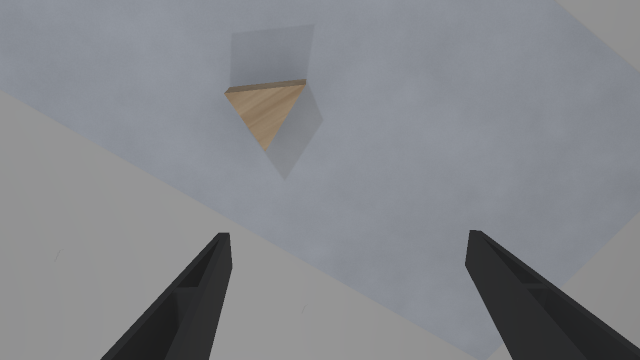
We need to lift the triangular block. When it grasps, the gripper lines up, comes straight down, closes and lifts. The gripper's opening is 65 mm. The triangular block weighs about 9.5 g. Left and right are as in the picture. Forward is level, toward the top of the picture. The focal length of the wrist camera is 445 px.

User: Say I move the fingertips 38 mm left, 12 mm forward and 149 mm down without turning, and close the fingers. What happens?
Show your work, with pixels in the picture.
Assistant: Open fingertips: (206, 97) and (319, 96)
Their height above the table: 10 mm
Way in: clear.
The fingers overlap it by 10 mm from their tips.
Width at the pads: 42 mm
Once gripped, the pads press on it about 15° from head-on.
Weight: about 9.5 g
Center of mass: (266, 106), 7 mm horizontally from the middle of where it's gripped
The pads can hold that.
Answer: It's held firmly, and lifts cleanly.

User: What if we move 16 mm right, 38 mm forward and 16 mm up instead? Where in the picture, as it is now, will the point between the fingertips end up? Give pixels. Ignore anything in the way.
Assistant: (437, 131)

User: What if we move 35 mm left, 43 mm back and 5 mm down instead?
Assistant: (237, 358)

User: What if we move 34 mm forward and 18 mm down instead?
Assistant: (347, 112)
